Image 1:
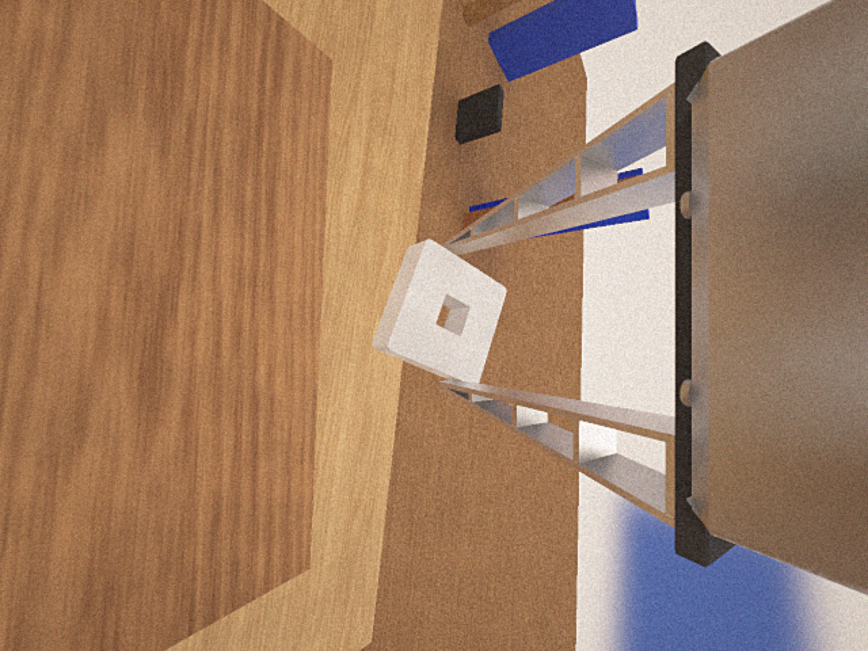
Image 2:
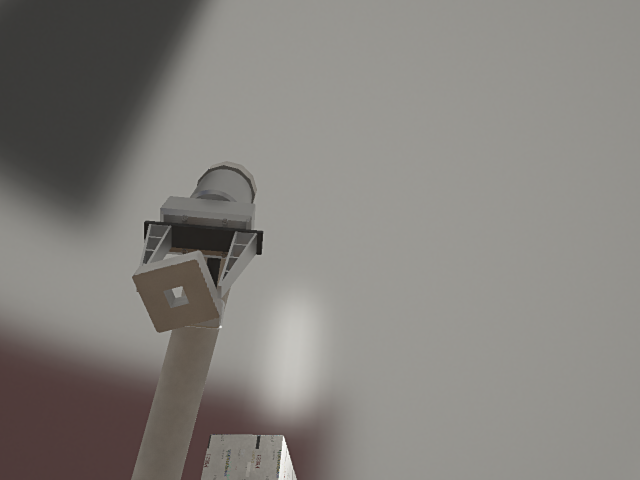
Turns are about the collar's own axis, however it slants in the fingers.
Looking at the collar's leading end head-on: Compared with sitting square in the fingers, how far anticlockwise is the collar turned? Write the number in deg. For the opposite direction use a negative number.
21
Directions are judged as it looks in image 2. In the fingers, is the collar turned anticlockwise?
yes
